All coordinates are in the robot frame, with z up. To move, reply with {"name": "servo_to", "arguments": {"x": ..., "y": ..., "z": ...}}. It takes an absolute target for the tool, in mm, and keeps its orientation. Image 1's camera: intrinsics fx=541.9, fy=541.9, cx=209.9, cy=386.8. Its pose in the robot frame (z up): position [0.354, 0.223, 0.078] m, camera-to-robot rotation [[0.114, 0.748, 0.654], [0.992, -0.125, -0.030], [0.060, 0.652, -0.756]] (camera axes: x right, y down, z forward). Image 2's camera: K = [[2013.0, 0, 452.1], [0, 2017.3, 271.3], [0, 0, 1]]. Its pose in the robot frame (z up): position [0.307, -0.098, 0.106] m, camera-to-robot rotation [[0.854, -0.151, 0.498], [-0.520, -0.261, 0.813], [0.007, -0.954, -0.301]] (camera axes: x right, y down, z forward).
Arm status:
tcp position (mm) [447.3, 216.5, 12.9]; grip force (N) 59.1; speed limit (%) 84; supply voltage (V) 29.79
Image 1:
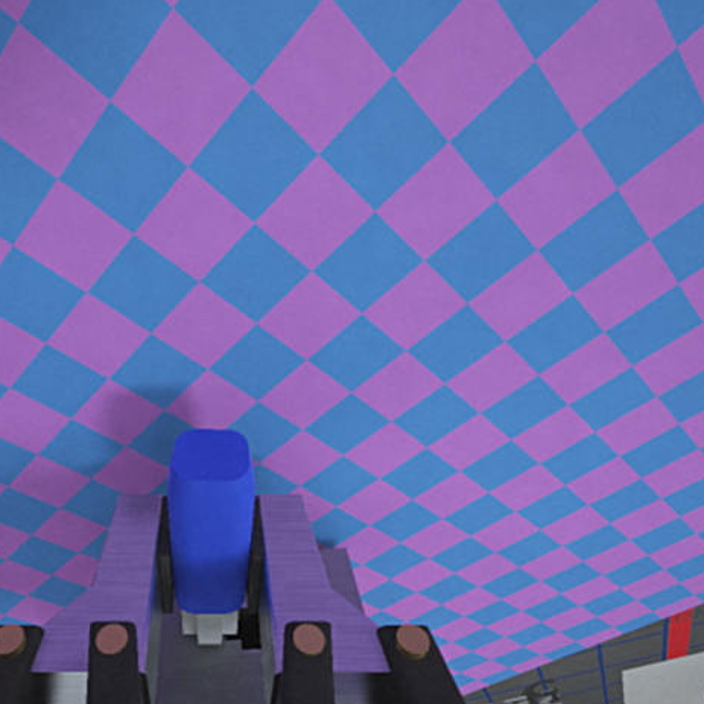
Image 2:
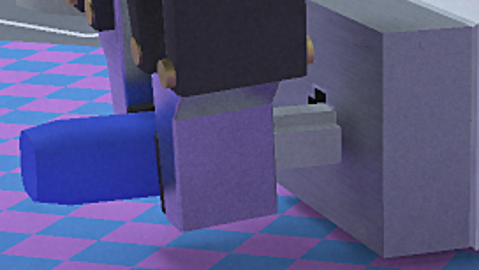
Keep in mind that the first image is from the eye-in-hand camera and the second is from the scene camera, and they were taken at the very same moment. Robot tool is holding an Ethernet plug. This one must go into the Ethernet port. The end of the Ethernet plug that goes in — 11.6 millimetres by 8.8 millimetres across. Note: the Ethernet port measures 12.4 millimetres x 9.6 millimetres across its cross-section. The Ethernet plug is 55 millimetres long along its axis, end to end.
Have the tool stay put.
{"name": "servo_to", "arguments": {"x": 447.3, "y": 216.5, "z": 12.9}}
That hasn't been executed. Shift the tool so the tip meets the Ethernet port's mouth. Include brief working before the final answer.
Now at [447.3, 216.5, 12.9]
Move by [2.9, 9.2, 0.4]
x: 447.3 + 2.9 = 450.2
y: 216.5 + 9.2 = 225.7
z: 12.9 + 0.4 = 13.3
So: {"name": "servo_to", "arguments": {"x": 450.2, "y": 225.7, "z": 13.3}}
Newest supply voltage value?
29.79 V
